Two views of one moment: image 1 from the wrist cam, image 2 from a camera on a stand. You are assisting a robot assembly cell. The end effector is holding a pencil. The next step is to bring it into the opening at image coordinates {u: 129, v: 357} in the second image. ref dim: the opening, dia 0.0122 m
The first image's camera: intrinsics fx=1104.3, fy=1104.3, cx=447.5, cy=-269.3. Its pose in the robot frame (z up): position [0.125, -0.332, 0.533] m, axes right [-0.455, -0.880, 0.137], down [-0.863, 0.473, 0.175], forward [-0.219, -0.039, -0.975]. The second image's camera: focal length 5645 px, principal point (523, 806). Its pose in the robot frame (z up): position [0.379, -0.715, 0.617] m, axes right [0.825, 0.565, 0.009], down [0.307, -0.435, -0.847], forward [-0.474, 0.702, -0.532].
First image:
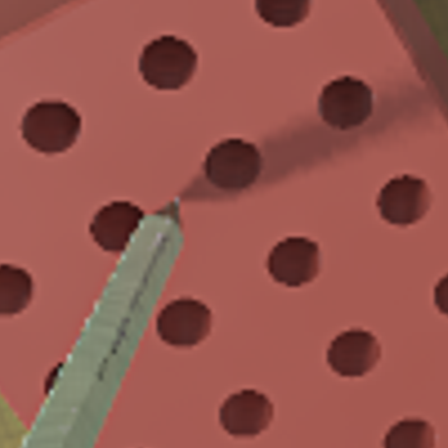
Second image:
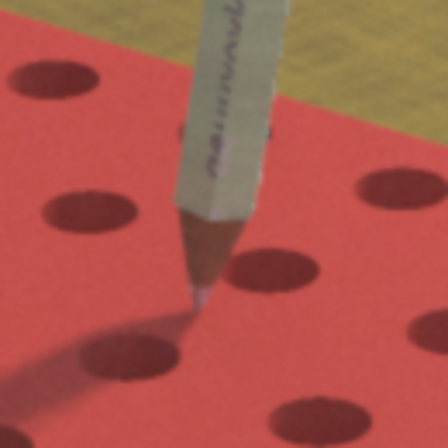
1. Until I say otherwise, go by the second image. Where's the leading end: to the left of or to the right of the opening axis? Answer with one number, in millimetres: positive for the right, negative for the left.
8.1
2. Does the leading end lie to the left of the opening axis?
No
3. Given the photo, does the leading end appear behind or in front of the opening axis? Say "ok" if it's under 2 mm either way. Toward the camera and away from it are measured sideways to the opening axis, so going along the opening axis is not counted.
Behind
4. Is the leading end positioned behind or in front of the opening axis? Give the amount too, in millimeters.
11.5 mm behind
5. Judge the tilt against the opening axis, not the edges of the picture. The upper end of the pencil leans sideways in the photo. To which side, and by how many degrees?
Right, 9°
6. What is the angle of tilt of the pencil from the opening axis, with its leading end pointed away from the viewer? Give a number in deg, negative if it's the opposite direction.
0
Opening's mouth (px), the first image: (233, 165)
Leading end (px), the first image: (176, 200)
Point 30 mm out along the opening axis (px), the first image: (224, 253)
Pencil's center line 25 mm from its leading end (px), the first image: (142, 270)
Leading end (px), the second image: (197, 308)
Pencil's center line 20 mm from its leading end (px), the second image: (222, 156)
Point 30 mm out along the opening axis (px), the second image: (122, 122)
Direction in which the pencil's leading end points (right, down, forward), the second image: [-0.17, 0.84, 0.51]
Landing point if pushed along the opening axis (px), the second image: (197, 310)
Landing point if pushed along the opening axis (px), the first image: (176, 199)
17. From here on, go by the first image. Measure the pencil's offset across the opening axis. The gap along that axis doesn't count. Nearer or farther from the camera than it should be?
farther
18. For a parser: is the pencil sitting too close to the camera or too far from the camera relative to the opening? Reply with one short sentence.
It is too far from the camera.
